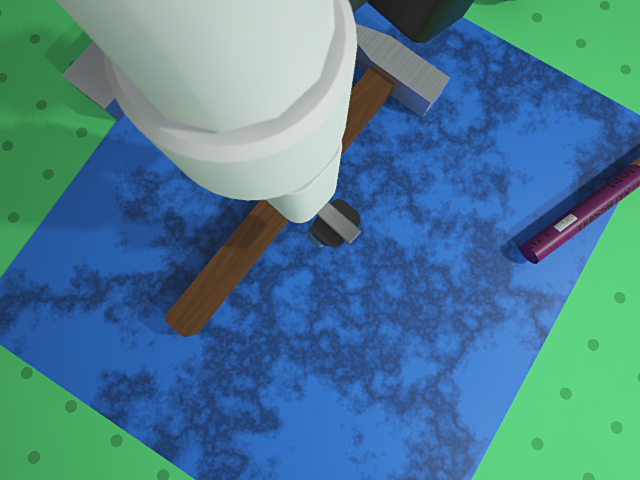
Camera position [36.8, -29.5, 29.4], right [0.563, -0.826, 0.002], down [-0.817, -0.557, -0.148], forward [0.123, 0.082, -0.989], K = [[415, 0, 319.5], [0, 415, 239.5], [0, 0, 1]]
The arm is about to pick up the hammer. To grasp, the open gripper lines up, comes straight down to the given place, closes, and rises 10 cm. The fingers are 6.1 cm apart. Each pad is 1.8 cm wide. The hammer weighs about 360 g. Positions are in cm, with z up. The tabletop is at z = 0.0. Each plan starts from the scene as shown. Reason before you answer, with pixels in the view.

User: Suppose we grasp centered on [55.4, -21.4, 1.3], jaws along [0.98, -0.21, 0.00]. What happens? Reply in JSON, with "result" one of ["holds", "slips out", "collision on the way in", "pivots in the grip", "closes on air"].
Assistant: Open fingertips: [340, 55] and [398, 3]
Their height above the table: 1.3 cm
Way in: clear.
The fingers overlap it by 1.0 cm from their tips.
Width at the pads: 1.5 cm
Once gripped, the pads press on it about 15° from head-on.
Weight: about 360 g
Center of mass: [379, 87], 3.9 cm horizontally from the middle of where it's gripped
The pads can hold that.
Answer: {"result": "holds"}

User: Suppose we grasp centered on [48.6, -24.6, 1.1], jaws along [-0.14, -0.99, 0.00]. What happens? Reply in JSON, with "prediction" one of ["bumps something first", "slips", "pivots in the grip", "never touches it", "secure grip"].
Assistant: Open fingertips: [322, 99] and [386, 153]
Their height above the table: 1.1 cm
Way in: clear.
The fingers overlap it by 0.7 cm from their tips.
Width at the pads: 2.3 cm
Once gripped, the pads press on it head-on.
Weight: about 360 g
Center of mass: [379, 87], 3.4 cm horizontally from the middle of where it's gripped
The pads can hold that.
Answer: {"prediction": "secure grip"}

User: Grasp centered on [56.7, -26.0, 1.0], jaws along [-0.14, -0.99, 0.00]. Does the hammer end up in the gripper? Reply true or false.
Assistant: Open fingertips: [399, 26] and [462, 77]
Their height above the table: 1.0 cm
Way in: clear.
Between the pads: nothing. They close 0.6 cm to the side of it.
Answer: false

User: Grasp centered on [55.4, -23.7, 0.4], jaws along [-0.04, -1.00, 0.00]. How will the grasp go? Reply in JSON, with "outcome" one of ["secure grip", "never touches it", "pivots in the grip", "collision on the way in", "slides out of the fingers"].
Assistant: Open fingertips: [360, 31] and [426, 76]
Their height above the table: 0.4 cm
Way in: a finger hits the hammer at [426, 71].
Answer: {"outcome": "collision on the way in"}

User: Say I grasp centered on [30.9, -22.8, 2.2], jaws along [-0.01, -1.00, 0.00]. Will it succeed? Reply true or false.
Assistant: Open fingertips: [143, 292] and [218, 347]
Their height above the table: 2.2 cm
Way in: clear.
Between the pads: nothing. They close 0.4 cm short of it.
Answer: false
